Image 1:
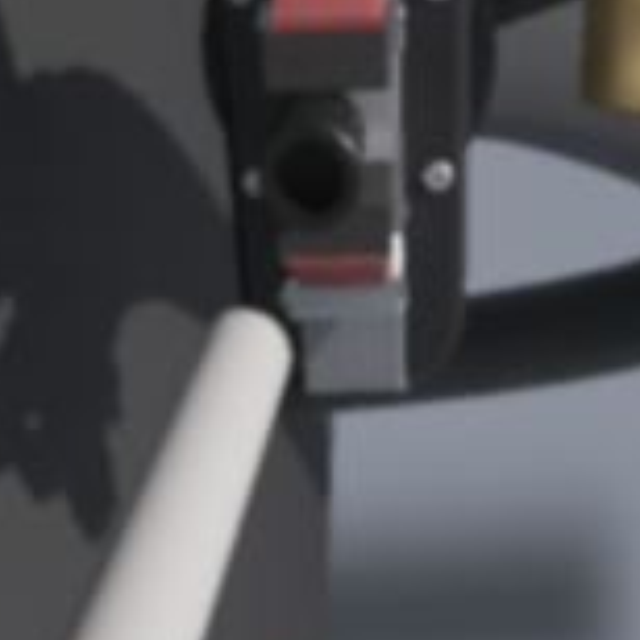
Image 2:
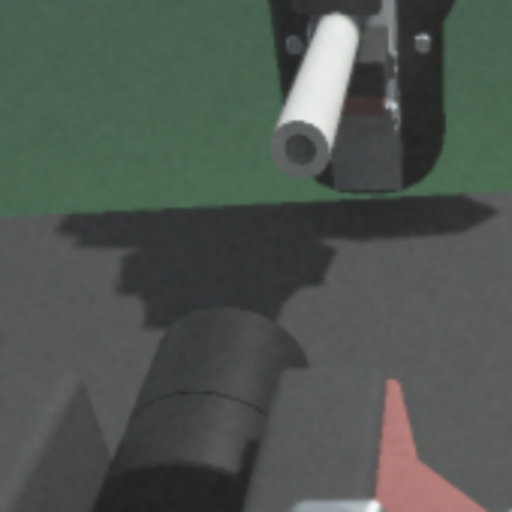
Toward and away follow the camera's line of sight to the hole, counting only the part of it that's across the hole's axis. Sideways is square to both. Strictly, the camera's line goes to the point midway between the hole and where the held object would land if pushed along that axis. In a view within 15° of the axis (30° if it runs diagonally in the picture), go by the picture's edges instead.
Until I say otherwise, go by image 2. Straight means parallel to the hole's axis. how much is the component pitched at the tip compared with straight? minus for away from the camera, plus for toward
+3°
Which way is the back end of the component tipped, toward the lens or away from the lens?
Away from the lens
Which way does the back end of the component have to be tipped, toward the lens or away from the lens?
Toward the lens
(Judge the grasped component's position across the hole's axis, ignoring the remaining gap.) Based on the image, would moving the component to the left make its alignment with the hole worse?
No
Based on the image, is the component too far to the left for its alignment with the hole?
No
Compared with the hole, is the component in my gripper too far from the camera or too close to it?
It's too far from the camera.
